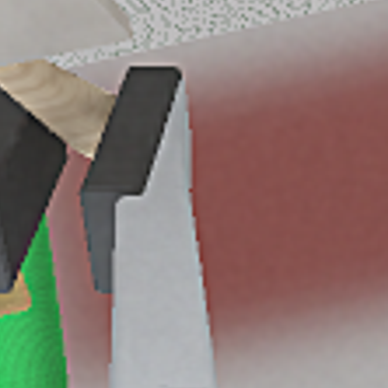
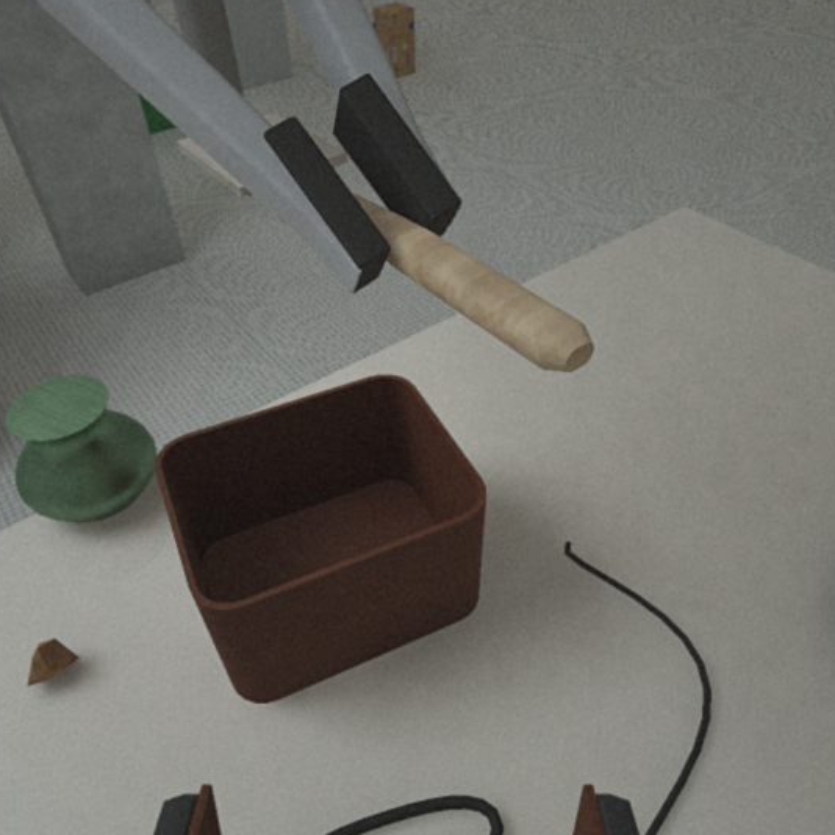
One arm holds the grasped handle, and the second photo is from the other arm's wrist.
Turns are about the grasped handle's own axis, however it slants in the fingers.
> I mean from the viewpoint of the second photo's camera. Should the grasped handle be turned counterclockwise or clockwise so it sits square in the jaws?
counterclockwise
